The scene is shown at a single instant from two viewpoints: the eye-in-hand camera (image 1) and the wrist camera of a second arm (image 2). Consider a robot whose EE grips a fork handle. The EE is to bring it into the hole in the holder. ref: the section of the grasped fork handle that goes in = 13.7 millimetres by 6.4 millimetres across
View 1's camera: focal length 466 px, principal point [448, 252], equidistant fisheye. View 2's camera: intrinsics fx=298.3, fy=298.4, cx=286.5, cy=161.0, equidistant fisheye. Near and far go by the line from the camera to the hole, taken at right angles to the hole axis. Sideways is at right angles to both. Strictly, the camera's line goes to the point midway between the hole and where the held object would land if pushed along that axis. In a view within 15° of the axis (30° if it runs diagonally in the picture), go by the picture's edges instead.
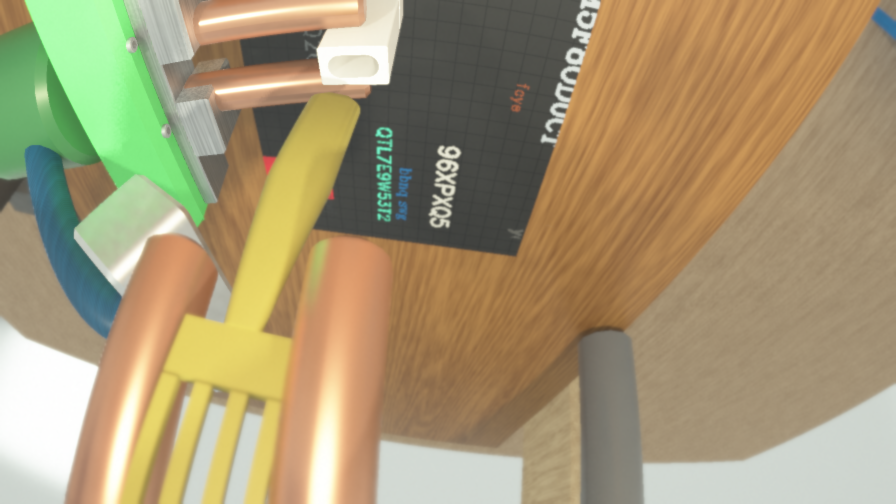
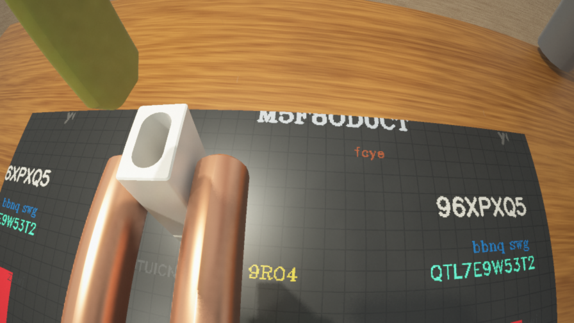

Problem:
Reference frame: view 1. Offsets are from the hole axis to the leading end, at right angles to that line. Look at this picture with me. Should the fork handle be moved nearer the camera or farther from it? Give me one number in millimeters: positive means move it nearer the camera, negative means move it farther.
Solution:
+1.4 mm
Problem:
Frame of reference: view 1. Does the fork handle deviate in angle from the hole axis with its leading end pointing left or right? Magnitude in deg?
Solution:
right, 4°
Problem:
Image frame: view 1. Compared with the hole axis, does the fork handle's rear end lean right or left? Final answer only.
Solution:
left
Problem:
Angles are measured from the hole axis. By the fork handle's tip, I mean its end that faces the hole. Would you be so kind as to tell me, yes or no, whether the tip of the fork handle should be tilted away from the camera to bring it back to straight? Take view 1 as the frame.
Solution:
No
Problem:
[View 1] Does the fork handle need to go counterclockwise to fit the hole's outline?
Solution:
Yes
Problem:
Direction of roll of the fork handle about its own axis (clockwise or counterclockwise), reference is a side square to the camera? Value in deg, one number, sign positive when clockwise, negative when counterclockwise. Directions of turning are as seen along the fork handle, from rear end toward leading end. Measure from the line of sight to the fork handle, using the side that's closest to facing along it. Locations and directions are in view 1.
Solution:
-16
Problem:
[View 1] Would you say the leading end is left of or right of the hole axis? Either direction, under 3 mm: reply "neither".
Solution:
neither
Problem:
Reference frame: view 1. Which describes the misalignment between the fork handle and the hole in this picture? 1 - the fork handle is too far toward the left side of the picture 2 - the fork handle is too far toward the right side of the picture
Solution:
1
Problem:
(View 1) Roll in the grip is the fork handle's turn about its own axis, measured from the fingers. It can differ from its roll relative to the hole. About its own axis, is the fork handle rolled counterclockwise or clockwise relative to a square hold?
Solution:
clockwise
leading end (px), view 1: [337, 100]
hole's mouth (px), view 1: [353, 66]
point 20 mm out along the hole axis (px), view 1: [340, 105]
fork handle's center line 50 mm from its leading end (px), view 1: [279, 230]
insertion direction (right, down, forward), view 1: [0.01, -0.80, 0.60]
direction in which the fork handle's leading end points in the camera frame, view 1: [0.03, -0.72, 0.70]
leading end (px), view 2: [123, 91]
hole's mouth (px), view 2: [151, 138]
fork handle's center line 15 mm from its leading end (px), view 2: [77, 26]
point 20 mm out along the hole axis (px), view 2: [113, 69]
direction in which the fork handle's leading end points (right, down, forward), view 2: [0.12, 0.50, 0.86]
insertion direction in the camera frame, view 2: [0.00, 0.53, 0.85]
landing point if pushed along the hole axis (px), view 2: [153, 144]
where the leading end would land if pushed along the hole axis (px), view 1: [347, 69]
